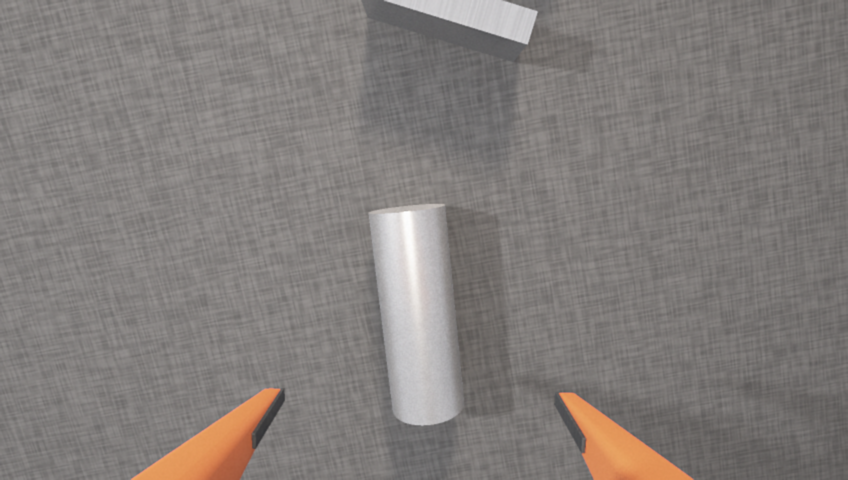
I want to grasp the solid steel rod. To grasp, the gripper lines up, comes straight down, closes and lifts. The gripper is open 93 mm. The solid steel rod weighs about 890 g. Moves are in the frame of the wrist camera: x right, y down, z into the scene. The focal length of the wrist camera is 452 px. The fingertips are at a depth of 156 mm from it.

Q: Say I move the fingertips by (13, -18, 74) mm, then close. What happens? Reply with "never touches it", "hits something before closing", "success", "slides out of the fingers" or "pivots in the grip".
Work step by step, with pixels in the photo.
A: Open fingertips: (354, 309) and (537, 312)
Their height above the table: 18 mm
Way in: clear.
The fingers overlap it by 19 mm from their tips.
Width at the pads: 37 mm
Once gripped, the pads press on it about 5° from head-on.
Weight: about 890 g
Center of mass: (418, 310), 1 mm horizontally from the middle of where it's gripped
The pads can hold that.
Answer: success

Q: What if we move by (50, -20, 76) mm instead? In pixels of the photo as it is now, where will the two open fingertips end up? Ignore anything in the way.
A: (427, 305) and (608, 307)

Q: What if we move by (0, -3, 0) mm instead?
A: (284, 384) and (553, 388)

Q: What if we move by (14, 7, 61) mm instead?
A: (353, 364) and (547, 367)

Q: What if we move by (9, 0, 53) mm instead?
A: (340, 354) and (541, 357)

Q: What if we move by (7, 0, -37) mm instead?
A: (267, 441) and (620, 446)

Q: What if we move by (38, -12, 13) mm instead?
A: (397, 349) and (645, 352)

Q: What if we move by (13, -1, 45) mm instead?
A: (344, 357) and (554, 360)

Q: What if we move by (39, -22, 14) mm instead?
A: (399, 323) and (647, 327)
